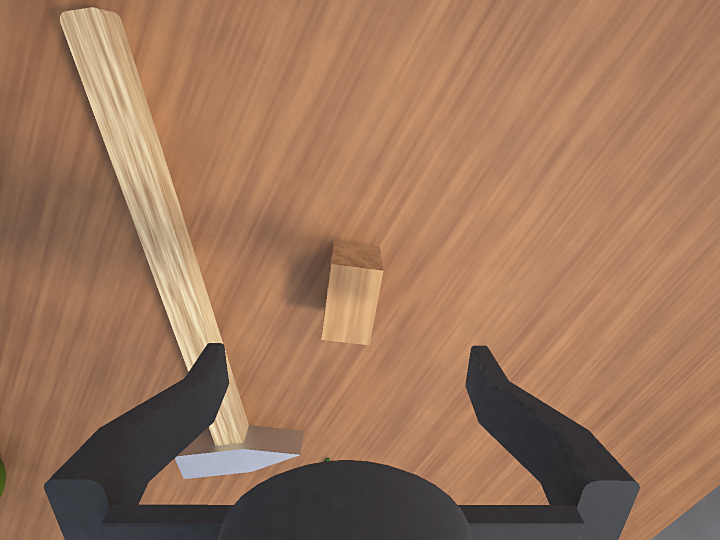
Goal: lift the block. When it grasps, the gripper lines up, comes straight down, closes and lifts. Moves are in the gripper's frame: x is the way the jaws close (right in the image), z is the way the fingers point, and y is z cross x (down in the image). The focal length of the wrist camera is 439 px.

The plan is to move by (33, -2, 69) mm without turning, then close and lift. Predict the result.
It's held firmly, and lifts cleanly.

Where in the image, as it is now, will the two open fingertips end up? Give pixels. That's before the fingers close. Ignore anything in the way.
(320, 283) and (497, 285)

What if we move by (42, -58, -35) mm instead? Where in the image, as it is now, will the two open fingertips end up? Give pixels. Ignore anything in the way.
(327, 271) and (677, 275)

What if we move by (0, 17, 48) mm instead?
(254, 333) and (441, 335)

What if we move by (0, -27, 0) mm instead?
(219, 306) and (476, 309)

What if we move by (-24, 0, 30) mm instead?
(191, 324) and (401, 326)

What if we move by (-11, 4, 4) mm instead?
(201, 367) and (436, 369)

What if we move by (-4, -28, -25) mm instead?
(184, 341) and (484, 344)

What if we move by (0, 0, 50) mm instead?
(252, 303) and (444, 305)
